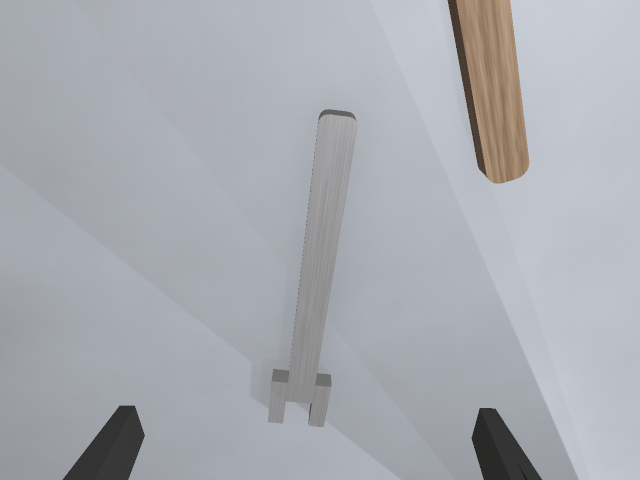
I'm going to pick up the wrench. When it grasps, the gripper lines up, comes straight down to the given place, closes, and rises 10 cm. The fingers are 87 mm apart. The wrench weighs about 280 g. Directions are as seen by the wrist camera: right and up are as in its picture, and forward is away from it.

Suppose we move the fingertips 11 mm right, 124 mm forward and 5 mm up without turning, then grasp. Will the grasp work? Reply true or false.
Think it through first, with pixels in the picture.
Open fingertips: [256, 315] and [411, 316]
Their height above the table: 2 mm
Way in: clear.
The fingers overlap it by 7 mm from their tips.
Width at the pads: 16 mm
Once gripped, the pads press on it head-on.
Weight: about 280 g
Center of mass: [311, 311], 5 mm horizontally from the middle of where it's gripped
The pads can hold that.
Answer: true
